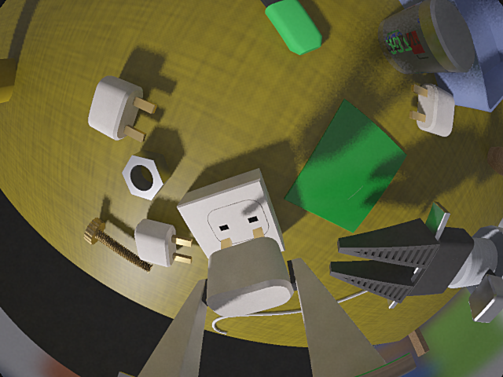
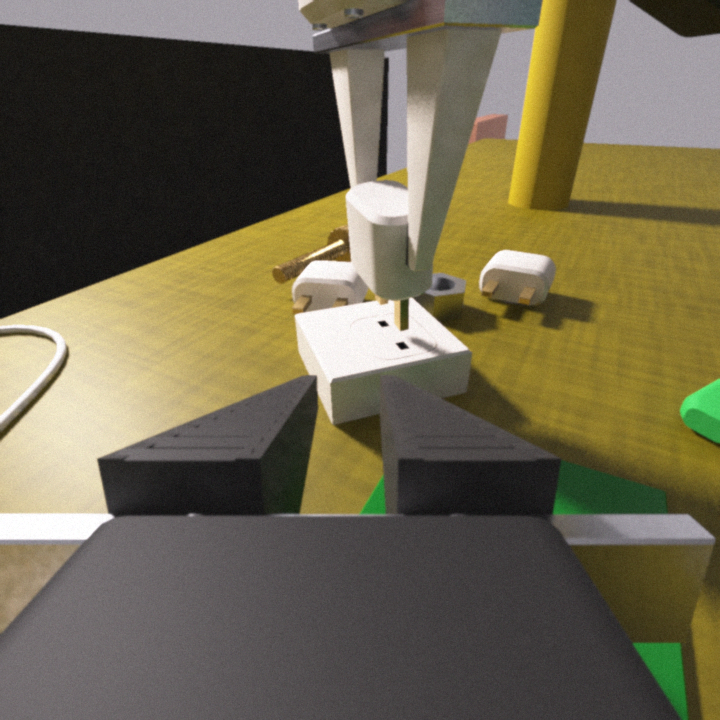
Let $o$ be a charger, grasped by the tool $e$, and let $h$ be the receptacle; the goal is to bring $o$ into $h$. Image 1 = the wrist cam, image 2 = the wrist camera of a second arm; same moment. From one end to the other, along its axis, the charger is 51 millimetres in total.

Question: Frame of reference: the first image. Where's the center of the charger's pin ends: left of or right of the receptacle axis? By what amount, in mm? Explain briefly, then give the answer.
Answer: Tip at [241, 235], receptacle at [238, 223]
Gap along the axis ≈ 11.8 mm
Pushed straight in, it lands at [242, 225]
Its miss has a component of 4.6 px right
Scale that way ≈ 1.42 px/mm
Offset = 4.6 / 1.42 = 3.2 mm
Answer: right, 3.2 mm
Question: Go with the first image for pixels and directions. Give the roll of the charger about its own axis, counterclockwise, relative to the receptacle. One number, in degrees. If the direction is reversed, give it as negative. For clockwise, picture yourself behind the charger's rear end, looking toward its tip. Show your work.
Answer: Across its tip, its midline runs from [222, 241] to [262, 228]
Matched to the receptacle, that would run from [222, 241] to [262, 228]
So it's rolled about 0°
Answer: 0
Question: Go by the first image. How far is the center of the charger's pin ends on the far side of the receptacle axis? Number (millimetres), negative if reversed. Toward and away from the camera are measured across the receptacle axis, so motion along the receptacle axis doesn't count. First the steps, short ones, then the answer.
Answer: The first image: tip at [241, 235], receptacle at [238, 223]
The second image: tip at [391, 314], receptacle at [392, 334]
Let g be the gap along the axis, d the offset away from the first image's camera, and s the offset to the right in the first image
s ≈ 3.2 mm
In the first image it looks 7.2 mm out along the axis: 0.57 g + 0.82 d - 0.02 s = 7.2
In the second image it looks 8.7 mm out along the axis: 0.87 g + 0.01 d - 0.49 s = 8.7
Solving: g = 11.8 mm, d = 0.7 mm
Answer: +0.7
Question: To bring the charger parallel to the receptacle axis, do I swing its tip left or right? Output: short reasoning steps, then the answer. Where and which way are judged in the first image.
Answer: Tip at [241, 235]
50 mm back along its center line: [250, 302]
If it were straight, that would be at [237, 299]
The difference has a component of 13.8 px right
At about 2.16 px/mm, that's 13.8 / 2.16 = 6.4 mm
Its rear end leans asin(6.4 / 50) = 7° that way, so its tip points left
Answer: right
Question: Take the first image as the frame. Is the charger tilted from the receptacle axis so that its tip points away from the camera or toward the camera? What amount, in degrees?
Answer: toward, 2 degrees
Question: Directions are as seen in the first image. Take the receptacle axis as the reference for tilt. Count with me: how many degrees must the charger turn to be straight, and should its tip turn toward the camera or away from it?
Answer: 2 degrees, away from the camera.
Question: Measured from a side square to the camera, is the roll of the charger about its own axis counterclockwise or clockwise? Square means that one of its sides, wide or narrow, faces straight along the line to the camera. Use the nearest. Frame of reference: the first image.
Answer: counterclockwise
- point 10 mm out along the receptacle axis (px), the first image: [237, 232]
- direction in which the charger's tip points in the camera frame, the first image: [-0.12, -0.46, 0.88]
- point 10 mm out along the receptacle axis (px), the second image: [393, 314]
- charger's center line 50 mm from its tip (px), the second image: [388, 199]
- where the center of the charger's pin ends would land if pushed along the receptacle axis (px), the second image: [390, 337]
